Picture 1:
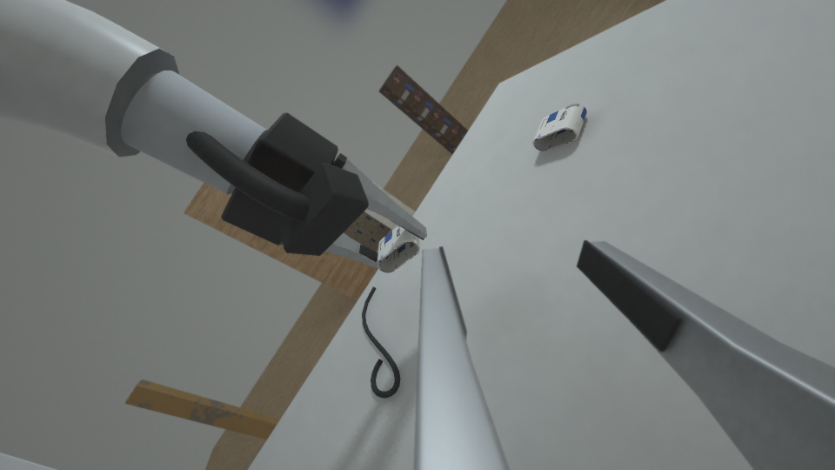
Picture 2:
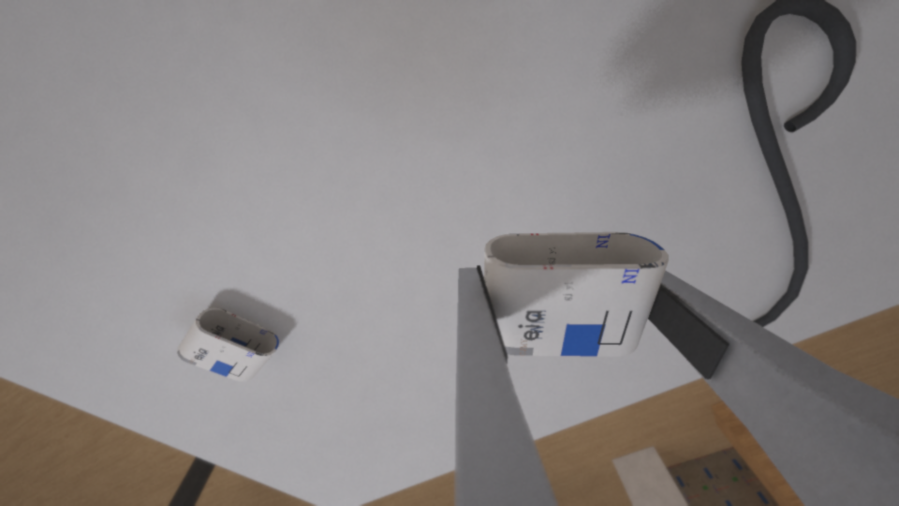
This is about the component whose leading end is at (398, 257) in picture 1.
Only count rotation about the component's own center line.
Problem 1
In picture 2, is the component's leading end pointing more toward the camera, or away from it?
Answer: toward
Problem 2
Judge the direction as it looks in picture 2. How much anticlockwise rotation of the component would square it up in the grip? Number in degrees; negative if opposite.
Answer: +6.7
